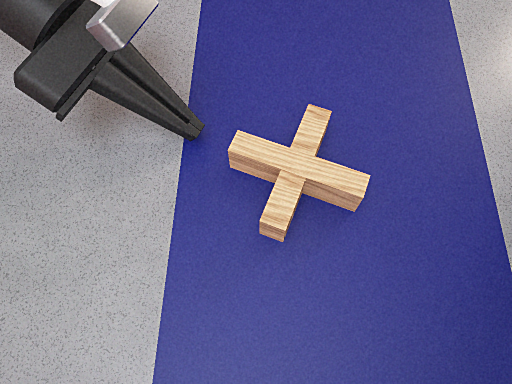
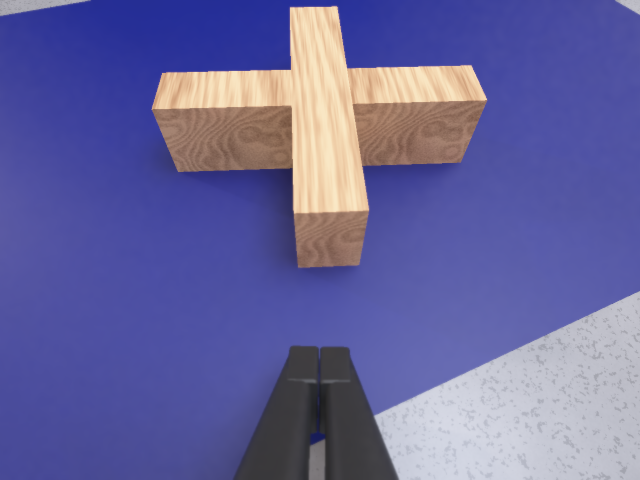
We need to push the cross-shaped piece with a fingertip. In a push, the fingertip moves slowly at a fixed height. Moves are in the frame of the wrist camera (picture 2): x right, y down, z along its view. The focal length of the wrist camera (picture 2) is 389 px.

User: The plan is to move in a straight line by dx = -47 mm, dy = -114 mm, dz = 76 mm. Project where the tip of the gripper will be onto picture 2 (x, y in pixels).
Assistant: (224, 86)

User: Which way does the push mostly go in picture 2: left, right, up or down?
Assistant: up

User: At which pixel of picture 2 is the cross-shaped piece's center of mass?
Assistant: (320, 120)

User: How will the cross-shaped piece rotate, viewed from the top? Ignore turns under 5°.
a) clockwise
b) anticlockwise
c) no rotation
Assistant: a

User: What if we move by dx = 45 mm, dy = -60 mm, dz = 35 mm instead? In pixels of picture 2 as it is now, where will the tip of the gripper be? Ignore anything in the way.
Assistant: (435, 184)

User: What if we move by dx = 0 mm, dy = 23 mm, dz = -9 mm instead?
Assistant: (319, 466)

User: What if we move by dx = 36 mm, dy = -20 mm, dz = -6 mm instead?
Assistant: (446, 307)
